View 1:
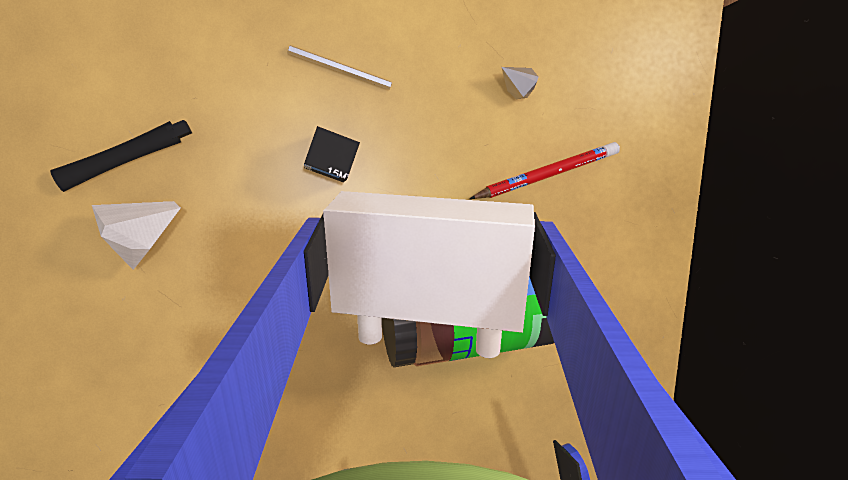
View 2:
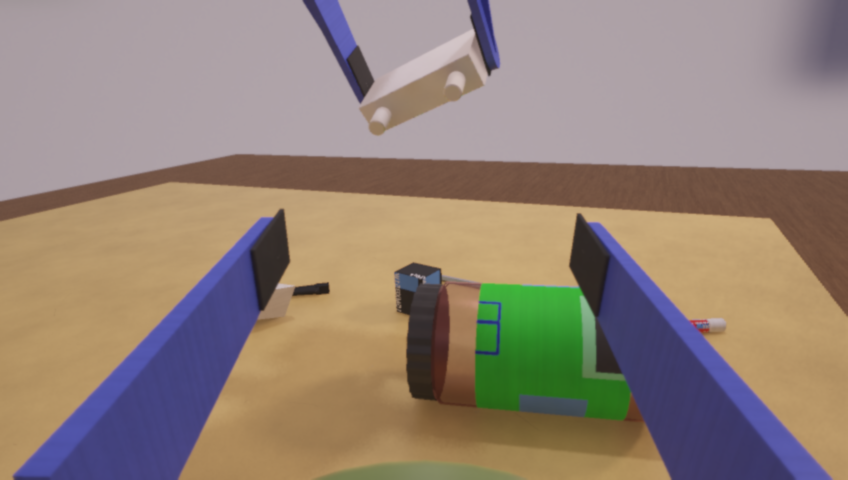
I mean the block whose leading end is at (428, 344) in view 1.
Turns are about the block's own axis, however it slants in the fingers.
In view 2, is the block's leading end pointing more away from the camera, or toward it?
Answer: toward
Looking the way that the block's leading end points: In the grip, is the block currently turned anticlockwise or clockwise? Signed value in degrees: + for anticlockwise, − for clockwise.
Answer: -9
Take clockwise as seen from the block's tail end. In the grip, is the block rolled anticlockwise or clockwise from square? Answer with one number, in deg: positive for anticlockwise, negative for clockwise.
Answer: -9
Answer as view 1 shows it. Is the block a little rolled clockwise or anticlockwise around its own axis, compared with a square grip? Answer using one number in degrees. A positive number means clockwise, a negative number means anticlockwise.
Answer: +9
